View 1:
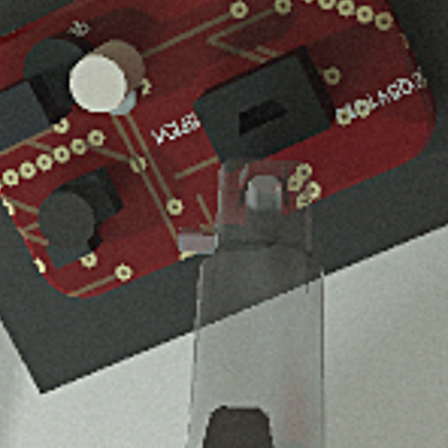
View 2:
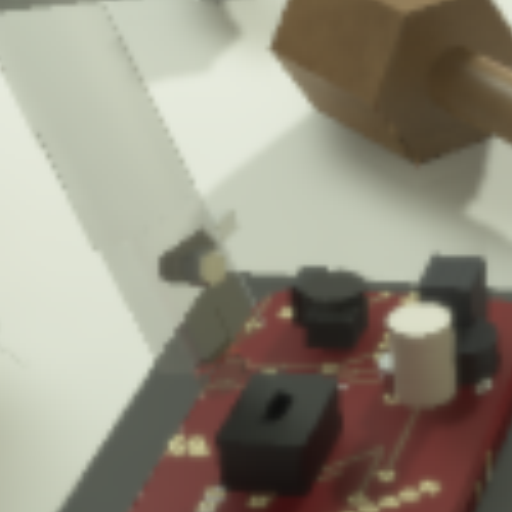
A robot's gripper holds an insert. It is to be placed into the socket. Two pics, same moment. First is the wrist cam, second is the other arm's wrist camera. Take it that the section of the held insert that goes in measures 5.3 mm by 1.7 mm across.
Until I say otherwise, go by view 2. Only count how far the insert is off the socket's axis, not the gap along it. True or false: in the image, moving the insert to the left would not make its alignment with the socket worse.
False
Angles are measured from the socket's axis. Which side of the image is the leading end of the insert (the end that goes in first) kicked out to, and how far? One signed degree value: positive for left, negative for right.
-19°
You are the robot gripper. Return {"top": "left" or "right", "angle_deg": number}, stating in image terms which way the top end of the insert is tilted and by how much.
{"top": "left", "angle_deg": 19}
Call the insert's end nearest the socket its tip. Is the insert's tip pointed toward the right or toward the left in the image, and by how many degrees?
Toward the right, 19°
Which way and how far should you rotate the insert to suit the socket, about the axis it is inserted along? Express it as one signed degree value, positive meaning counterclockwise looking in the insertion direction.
+30°
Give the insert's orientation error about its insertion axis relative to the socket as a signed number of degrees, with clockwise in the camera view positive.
30°
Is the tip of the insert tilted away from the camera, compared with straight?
No
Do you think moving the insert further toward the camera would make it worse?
No
